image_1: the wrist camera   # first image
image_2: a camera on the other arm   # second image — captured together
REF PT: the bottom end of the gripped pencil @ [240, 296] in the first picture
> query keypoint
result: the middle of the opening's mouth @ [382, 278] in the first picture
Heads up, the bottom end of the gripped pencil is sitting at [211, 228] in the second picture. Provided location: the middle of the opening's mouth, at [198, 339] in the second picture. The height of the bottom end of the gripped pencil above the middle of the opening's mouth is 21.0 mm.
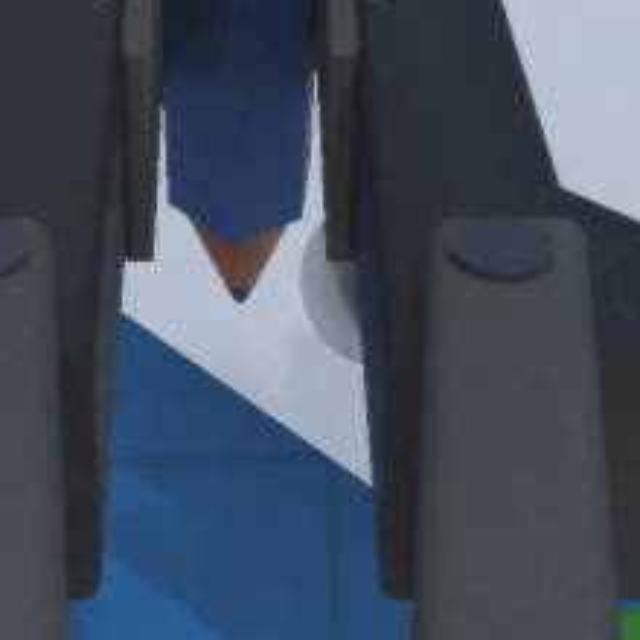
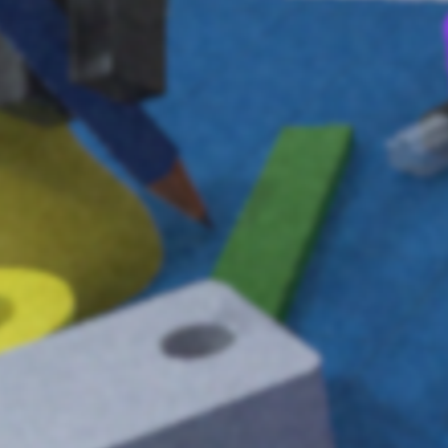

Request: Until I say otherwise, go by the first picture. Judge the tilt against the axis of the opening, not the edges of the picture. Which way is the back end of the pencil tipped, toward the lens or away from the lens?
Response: Toward the lens
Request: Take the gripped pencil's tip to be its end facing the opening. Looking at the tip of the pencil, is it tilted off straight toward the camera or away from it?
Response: Away
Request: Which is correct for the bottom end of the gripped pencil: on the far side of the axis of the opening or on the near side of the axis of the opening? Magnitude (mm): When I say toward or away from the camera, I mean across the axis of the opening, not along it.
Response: far side, 4.1 mm
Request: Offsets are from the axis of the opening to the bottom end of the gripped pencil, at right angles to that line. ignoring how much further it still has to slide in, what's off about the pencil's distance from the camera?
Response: it's too far
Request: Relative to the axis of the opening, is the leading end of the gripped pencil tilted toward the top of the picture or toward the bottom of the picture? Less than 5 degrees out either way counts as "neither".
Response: down
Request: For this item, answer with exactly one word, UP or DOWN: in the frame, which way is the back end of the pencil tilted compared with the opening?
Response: UP
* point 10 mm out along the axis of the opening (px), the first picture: [350, 266]
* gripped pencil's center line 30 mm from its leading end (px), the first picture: [240, 59]
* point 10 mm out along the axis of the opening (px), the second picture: [188, 289]
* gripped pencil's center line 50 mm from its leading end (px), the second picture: [24, 15]
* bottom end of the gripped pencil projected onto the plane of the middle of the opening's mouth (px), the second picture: [231, 335]
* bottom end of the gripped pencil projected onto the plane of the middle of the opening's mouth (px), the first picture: [317, 318]
